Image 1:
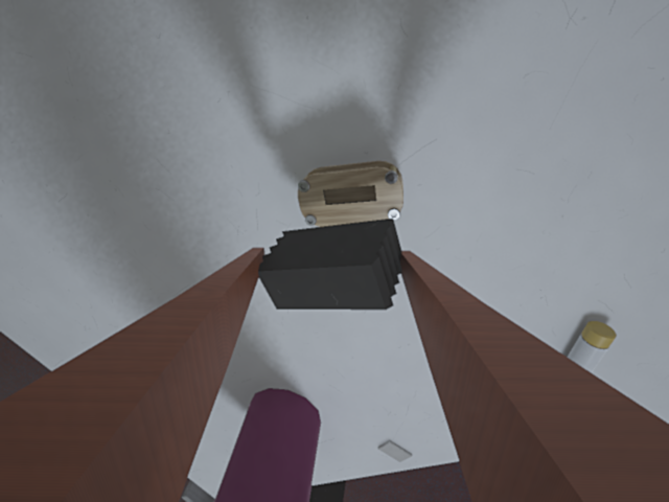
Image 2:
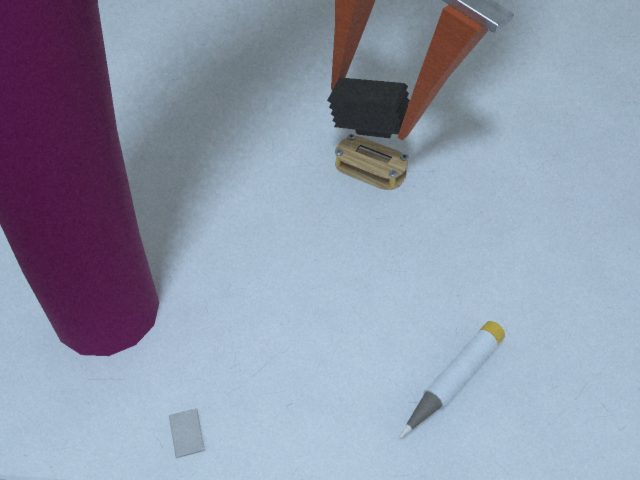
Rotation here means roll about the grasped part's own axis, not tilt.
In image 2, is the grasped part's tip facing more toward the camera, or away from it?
away
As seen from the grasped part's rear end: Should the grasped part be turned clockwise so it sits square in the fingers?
yes
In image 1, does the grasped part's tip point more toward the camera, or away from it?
away
